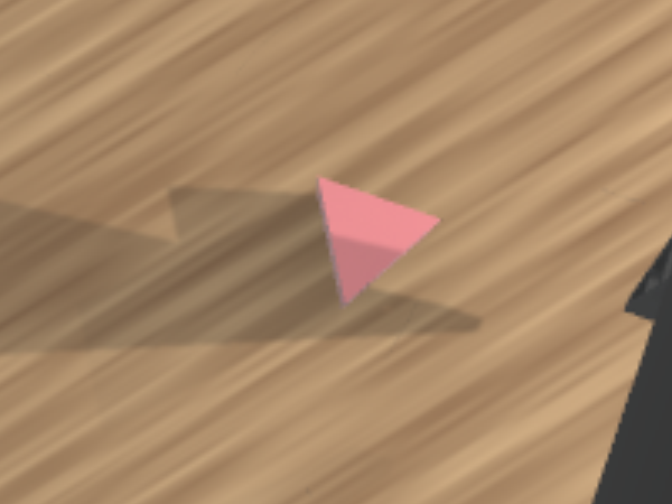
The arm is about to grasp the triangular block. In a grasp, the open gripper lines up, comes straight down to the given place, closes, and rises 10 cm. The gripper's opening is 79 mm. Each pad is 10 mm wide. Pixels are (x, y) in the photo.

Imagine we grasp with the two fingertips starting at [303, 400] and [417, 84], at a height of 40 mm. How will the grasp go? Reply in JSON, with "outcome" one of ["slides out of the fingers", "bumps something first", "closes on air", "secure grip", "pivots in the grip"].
{"outcome": "closes on air"}
